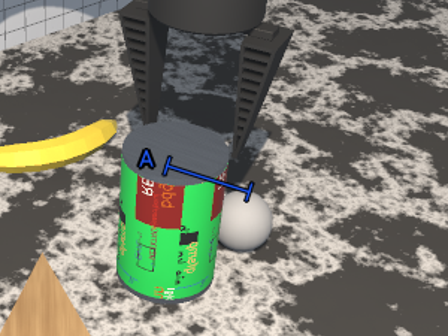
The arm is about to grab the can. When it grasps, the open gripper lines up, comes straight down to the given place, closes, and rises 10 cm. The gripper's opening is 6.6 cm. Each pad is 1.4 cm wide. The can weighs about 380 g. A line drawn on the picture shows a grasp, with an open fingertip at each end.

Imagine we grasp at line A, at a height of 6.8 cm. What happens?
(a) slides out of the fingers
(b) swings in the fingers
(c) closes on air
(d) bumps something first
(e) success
d
